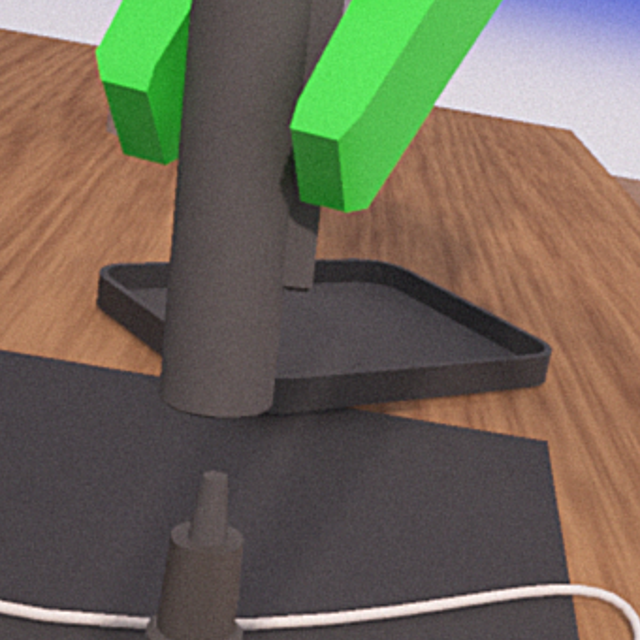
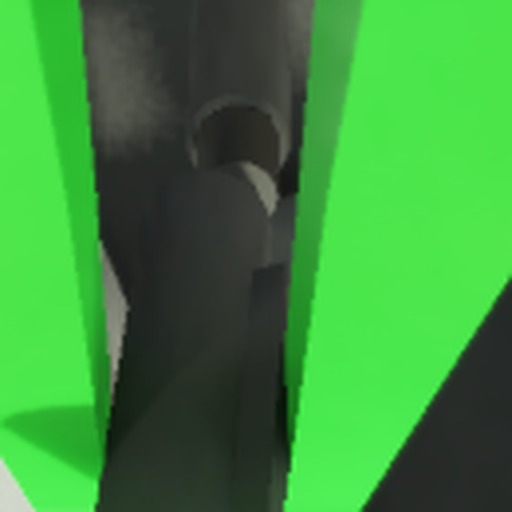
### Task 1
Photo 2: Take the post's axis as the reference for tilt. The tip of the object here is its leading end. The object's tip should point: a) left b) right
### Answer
a
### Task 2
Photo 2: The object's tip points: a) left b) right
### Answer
b
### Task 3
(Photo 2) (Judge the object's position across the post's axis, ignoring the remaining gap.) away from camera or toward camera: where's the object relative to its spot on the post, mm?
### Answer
toward camera, 4 mm
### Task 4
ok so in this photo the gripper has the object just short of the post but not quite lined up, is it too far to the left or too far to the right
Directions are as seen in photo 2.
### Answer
too far to the left
